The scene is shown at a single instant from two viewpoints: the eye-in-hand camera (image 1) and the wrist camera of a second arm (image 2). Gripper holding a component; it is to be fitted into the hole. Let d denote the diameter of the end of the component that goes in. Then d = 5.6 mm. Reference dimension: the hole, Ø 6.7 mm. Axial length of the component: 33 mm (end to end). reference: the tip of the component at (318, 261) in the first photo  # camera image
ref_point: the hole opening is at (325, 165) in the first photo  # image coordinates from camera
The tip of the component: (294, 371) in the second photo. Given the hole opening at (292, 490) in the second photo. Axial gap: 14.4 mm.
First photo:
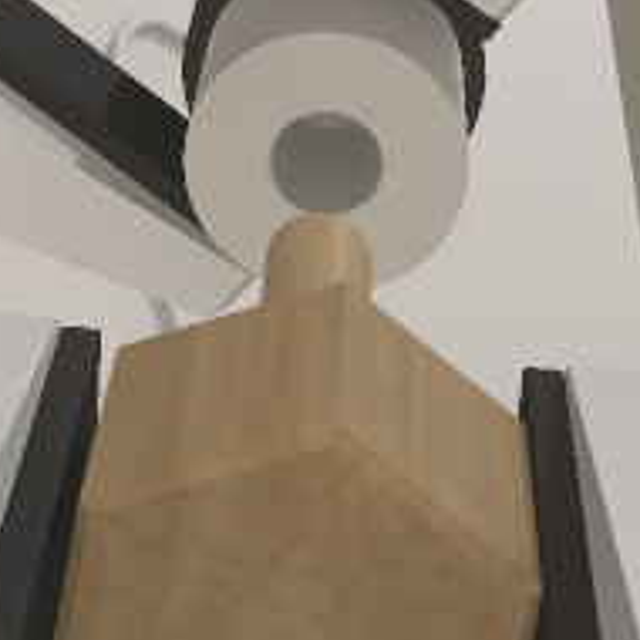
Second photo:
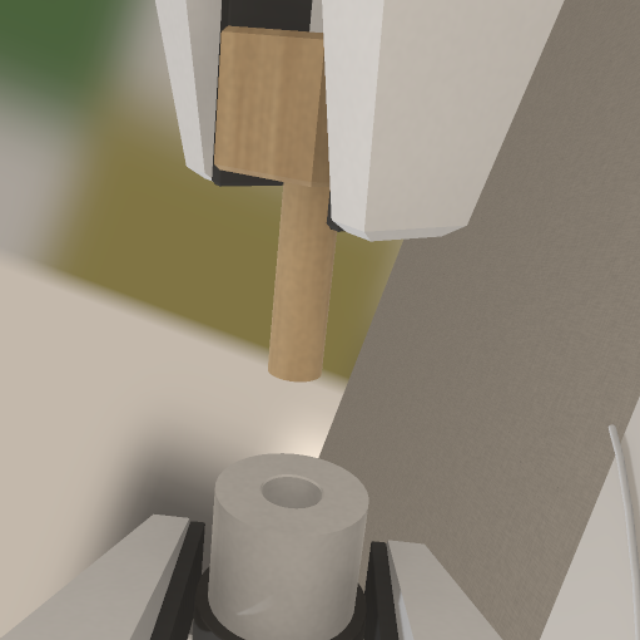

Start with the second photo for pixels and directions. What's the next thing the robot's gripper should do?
Shift the component 1.0 mm right and 0.7 mm away from the camera. Then push it straight in.
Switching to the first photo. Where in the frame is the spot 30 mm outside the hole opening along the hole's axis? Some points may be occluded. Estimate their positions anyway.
(303, 444)
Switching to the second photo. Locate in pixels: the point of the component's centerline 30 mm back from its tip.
(324, 67)
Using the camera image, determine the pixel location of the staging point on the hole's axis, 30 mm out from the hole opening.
(319, 222)
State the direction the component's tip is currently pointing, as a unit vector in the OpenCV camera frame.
[-0.08, 0.94, 0.32]
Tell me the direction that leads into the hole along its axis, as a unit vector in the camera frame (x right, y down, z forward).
[-0.08, 0.94, 0.32]
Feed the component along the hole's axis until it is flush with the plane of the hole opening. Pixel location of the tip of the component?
(282, 493)
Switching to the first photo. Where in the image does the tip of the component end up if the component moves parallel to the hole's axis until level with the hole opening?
(327, 147)
